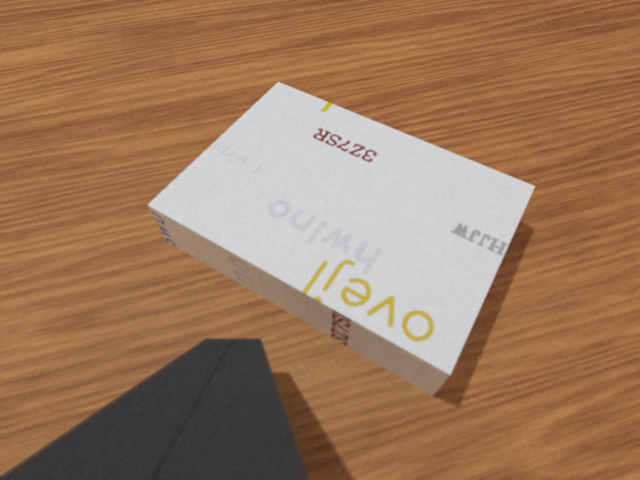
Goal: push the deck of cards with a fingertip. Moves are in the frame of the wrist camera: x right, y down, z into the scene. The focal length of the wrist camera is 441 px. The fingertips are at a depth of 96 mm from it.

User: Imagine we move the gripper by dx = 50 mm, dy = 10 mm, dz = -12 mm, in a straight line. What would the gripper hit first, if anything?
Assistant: Nothing
